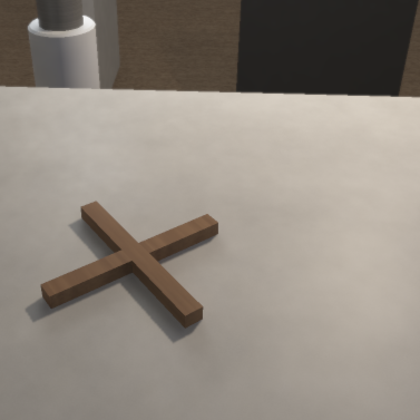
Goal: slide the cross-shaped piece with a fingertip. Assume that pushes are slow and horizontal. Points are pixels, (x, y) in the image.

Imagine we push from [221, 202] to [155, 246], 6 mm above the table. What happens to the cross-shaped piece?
It slides, and turns clockwise by about 10° (seen from above).
